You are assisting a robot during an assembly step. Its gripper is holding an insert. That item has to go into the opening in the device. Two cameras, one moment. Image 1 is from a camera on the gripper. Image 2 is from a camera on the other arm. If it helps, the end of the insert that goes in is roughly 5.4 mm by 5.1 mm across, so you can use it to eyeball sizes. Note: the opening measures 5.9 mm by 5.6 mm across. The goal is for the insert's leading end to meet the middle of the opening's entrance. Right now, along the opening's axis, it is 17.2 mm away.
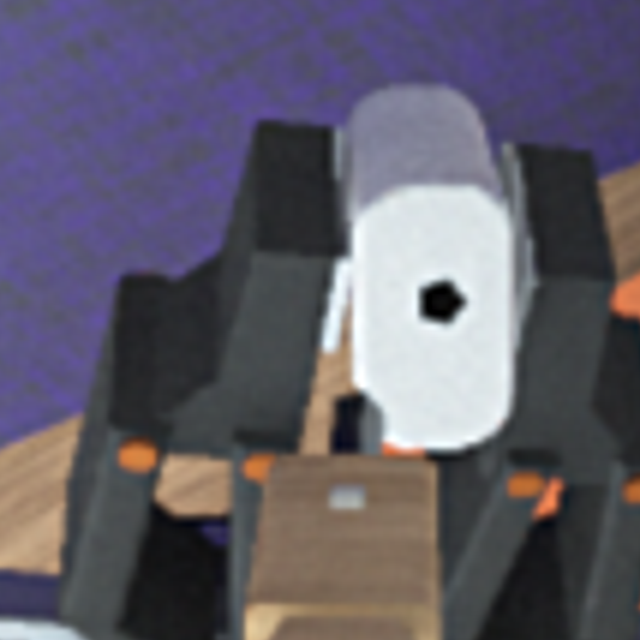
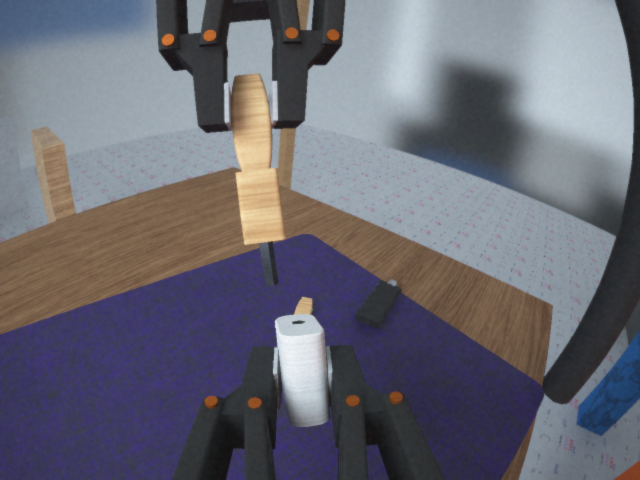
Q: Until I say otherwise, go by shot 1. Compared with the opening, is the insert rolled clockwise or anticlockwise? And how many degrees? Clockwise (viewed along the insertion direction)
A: Hard to tell from this view: somewhere between 24 deg clockwise and 6 deg anticlockwise. I'd look again from closer, or from another side.
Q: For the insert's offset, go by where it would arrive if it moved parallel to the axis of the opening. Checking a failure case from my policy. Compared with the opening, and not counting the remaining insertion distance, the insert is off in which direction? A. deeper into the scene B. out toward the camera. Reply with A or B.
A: A
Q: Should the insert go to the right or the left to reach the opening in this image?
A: The right
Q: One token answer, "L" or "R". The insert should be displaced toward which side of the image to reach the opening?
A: R
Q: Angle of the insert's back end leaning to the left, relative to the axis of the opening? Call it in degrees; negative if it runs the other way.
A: 3
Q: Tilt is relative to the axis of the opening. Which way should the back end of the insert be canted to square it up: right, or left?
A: It should be canted right.
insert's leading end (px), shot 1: [356, 411]
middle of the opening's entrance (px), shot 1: [440, 302]
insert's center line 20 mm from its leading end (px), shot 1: [350, 506]
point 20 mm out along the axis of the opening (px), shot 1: [455, 378]
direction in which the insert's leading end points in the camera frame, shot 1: [-0.01, -0.25, 0.97]
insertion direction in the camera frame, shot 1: [-0.07, -0.24, 0.97]
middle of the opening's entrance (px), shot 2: [298, 322]
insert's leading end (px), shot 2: [271, 284]
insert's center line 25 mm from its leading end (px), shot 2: [262, 218]
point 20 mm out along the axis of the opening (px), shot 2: [294, 273]
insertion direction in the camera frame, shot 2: [0.07, 1.00, 0.04]
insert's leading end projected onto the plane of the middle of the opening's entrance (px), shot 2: [275, 328]
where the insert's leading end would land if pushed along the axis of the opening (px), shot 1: [351, 343]
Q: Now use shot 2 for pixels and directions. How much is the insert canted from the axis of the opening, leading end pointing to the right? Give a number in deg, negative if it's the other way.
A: 3
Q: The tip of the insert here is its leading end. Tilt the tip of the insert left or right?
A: Left
